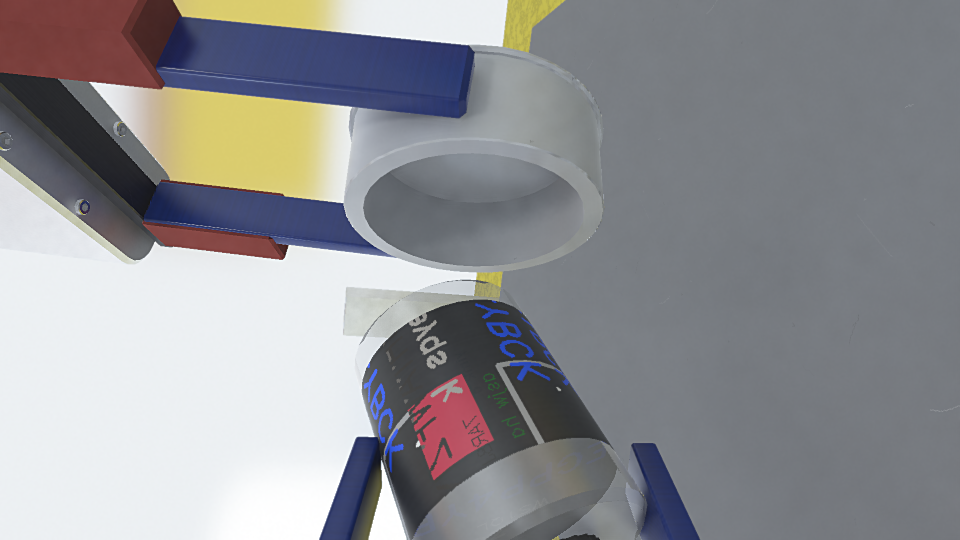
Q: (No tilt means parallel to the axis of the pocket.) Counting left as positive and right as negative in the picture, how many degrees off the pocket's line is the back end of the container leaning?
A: -22°

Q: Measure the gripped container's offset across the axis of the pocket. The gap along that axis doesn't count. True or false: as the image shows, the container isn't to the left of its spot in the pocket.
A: False

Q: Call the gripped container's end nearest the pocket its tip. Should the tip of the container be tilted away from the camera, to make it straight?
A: No

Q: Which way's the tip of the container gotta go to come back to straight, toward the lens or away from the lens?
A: Toward

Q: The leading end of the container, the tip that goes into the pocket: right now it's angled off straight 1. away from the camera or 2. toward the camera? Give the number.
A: 1

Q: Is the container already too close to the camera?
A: No

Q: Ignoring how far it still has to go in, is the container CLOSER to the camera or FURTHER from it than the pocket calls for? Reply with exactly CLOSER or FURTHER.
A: FURTHER
